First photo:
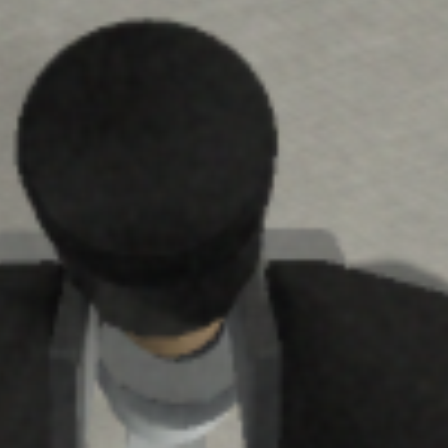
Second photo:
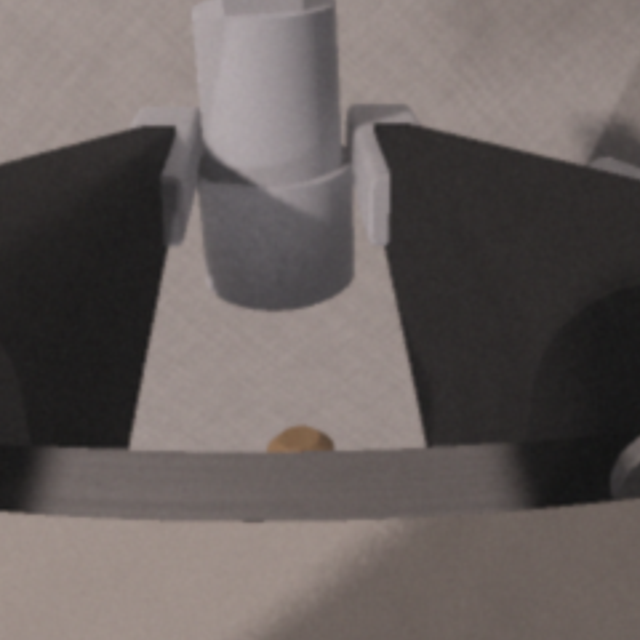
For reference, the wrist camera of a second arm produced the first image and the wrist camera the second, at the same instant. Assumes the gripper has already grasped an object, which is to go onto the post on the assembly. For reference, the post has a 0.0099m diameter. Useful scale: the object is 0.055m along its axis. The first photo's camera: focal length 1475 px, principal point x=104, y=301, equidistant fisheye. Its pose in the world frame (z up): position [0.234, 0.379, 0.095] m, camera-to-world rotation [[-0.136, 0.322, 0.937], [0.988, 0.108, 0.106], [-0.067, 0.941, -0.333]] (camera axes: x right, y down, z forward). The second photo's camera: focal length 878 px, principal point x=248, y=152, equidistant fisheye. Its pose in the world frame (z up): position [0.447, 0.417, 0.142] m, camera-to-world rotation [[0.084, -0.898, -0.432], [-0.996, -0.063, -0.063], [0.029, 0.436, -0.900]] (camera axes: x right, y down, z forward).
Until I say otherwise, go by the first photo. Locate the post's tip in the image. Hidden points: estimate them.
x=170, y=305
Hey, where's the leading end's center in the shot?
x=177, y=312
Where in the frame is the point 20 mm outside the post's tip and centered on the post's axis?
x=175, y=342
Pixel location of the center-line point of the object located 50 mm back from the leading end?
x=167, y=396
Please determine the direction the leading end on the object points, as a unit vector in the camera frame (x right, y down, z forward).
[-0.02, -0.24, -0.97]
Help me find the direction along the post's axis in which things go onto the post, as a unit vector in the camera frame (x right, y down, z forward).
[-0.07, -0.19, -0.98]
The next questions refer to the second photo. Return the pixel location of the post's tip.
x=298, y=437
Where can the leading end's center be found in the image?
x=280, y=274
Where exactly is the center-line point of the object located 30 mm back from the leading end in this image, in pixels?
x=267, y=58
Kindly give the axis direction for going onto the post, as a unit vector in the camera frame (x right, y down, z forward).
[0.12, 0.95, 0.30]
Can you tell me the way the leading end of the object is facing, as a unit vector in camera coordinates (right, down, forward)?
[0.07, 0.94, 0.35]
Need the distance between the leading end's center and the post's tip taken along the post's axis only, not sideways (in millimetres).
24.5 mm
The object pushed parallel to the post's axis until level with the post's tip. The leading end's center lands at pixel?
x=297, y=421
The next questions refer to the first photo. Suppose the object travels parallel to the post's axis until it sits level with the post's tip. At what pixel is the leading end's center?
x=171, y=262
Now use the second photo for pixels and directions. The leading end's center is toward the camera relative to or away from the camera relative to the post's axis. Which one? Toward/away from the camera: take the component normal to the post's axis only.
away
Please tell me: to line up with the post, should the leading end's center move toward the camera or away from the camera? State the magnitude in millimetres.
toward, 3.9 mm
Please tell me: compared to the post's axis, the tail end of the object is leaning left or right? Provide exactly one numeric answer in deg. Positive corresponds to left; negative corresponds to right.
-3
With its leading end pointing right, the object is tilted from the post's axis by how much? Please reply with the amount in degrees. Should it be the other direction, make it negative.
-3
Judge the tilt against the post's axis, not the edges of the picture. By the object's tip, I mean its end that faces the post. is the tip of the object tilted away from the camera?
yes
